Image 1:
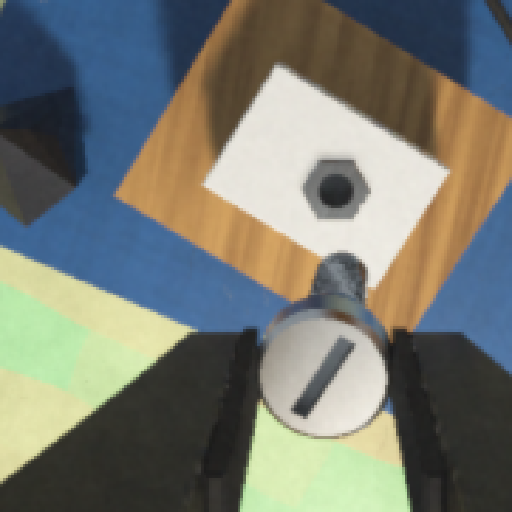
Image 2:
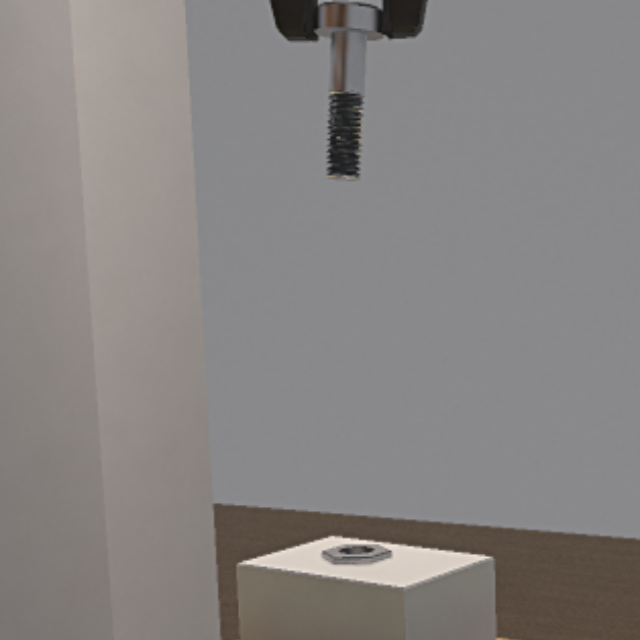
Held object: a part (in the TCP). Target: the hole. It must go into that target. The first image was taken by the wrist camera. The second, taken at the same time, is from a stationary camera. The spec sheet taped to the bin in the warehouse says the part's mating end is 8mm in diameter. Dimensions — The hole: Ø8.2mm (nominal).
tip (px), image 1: (342, 276)
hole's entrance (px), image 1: (335, 191)
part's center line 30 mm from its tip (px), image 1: (327, 355)
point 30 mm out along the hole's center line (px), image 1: (337, 211)
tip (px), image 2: (342, 179)
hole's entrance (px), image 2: (356, 550)
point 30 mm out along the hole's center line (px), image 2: (351, 419)
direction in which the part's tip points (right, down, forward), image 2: [-0.05, 0.99, 0.10]
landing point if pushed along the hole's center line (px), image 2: (357, 549)
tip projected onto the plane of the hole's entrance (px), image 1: (335, 196)

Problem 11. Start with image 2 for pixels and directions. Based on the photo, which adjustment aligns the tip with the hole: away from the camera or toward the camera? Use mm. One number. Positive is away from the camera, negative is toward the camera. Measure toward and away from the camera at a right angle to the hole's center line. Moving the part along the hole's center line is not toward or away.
-1.1

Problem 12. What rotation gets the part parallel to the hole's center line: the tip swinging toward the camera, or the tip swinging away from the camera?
away

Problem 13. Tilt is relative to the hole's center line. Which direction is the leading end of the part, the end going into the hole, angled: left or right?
left

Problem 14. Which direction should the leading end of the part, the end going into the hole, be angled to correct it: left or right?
right
